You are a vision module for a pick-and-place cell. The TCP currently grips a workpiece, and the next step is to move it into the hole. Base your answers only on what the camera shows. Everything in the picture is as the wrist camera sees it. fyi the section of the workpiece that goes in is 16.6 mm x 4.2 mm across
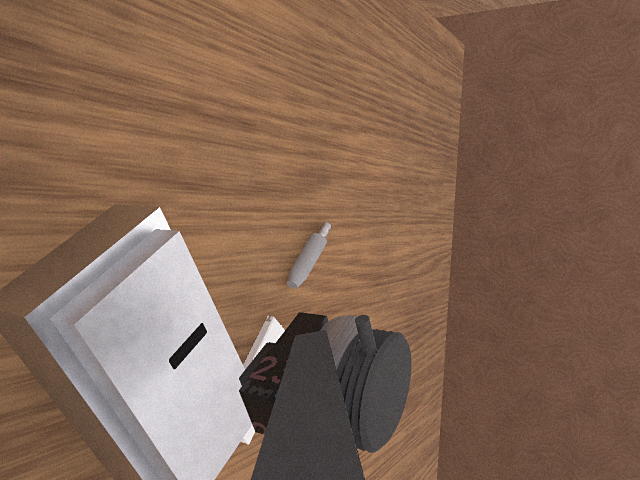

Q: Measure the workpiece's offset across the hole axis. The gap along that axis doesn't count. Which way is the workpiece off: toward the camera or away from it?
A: Away from the camera, 3.0 mm.

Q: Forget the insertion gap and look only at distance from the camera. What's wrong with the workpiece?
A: Too far from the camera.

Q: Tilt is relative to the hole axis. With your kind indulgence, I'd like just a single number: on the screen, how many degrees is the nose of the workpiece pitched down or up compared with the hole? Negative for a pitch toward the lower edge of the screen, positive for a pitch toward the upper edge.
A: -2°

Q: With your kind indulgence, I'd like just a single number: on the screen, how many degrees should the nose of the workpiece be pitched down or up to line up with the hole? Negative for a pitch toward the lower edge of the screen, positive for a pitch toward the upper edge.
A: +2°

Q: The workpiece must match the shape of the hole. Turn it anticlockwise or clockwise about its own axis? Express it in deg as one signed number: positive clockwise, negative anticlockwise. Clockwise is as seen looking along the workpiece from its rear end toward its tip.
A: -4

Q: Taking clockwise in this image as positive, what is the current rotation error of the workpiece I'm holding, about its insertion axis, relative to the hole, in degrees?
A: +4°

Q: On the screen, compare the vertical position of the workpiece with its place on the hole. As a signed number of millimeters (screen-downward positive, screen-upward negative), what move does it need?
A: -0.7 mm

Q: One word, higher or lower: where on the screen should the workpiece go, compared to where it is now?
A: higher

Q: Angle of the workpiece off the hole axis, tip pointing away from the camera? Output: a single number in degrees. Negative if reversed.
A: -1

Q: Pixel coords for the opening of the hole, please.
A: [188, 345]

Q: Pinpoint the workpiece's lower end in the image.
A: [255, 364]

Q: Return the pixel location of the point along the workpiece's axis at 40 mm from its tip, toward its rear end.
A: [379, 388]

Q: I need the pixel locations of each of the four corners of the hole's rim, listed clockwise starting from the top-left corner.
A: [202, 321], [207, 332], [174, 370], [167, 360]

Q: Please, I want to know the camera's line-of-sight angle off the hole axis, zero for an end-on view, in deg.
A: 47 deg

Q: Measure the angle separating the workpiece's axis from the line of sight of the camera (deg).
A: 55 deg

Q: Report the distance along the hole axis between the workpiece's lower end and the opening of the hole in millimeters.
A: 24.9 mm

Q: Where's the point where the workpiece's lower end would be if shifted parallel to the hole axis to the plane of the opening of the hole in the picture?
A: [194, 349]

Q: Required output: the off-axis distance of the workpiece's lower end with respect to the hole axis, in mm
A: 3.1 mm
